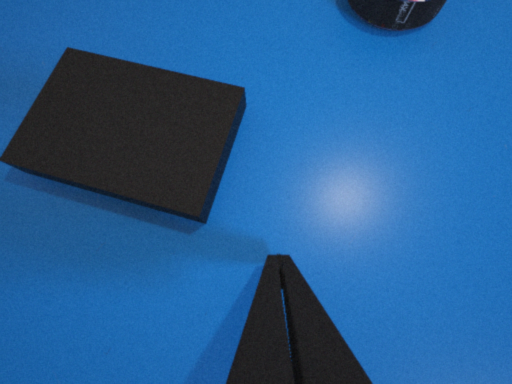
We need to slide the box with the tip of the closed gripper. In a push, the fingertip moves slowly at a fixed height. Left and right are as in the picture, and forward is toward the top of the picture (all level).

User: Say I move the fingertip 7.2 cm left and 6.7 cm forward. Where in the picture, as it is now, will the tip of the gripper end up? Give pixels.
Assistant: [173, 165]

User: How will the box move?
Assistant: It slides along with almost no turn.
